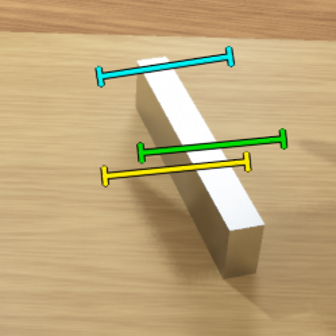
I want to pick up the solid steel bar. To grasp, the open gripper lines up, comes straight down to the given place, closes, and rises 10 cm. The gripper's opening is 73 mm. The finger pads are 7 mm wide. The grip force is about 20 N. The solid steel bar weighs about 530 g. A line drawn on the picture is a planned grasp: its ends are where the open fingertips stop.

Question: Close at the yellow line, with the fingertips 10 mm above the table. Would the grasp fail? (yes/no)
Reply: no
